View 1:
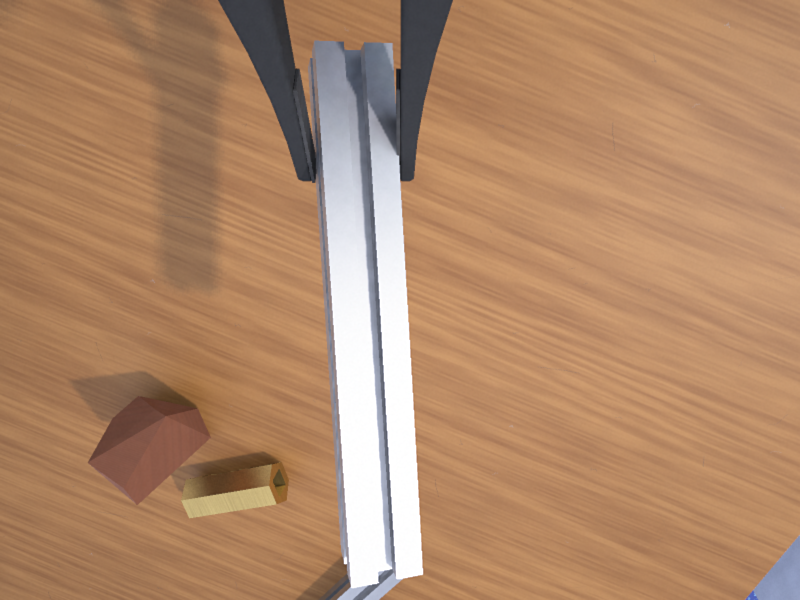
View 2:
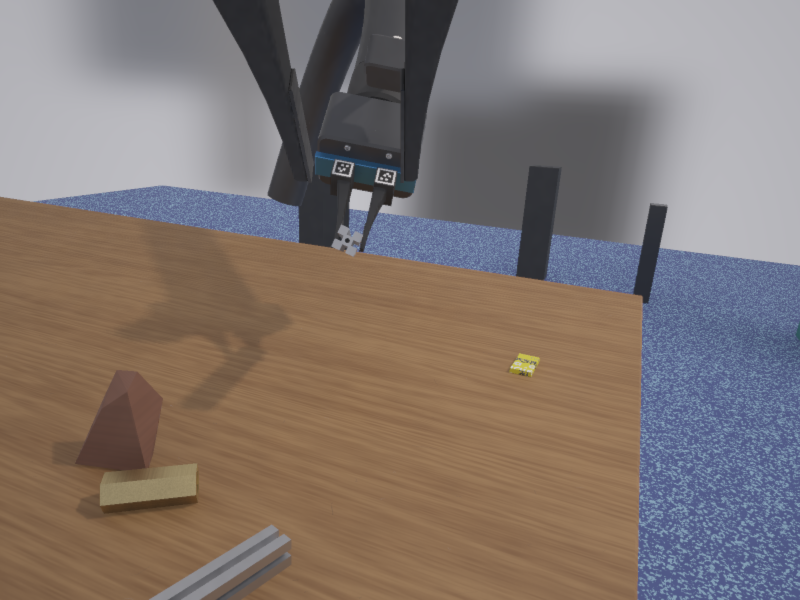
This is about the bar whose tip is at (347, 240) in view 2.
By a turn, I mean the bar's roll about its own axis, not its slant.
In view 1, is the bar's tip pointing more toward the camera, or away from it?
away
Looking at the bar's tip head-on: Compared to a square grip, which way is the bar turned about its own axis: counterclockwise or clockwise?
clockwise
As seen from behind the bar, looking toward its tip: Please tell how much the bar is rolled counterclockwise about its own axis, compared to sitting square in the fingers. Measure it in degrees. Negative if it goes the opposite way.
13.9
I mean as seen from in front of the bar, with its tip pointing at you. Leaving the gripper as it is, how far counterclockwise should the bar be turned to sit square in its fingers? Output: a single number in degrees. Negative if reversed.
13.9
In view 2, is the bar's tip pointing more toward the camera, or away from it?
toward
